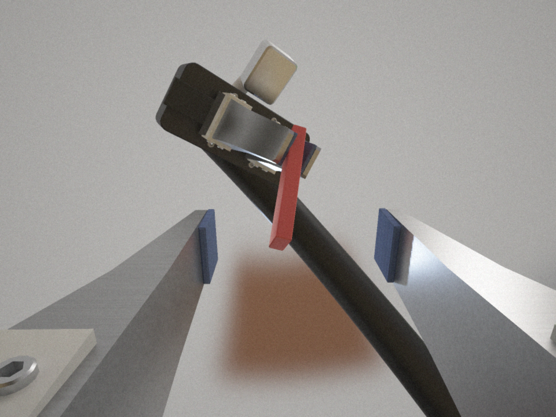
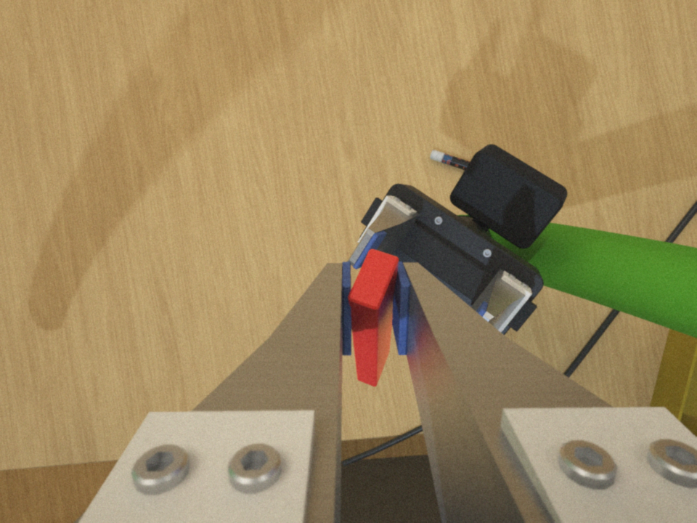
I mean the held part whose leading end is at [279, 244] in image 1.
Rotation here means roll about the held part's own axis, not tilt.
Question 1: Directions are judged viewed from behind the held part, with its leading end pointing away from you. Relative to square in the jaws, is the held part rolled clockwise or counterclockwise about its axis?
Clockwise

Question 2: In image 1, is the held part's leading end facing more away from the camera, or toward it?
Toward

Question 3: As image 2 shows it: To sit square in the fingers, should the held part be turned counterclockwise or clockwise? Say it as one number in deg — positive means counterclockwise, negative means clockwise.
+23

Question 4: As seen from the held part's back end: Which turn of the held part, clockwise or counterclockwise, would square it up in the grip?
Counterclockwise

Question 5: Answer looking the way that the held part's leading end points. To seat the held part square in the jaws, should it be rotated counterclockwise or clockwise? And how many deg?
Counterclockwise, 23°
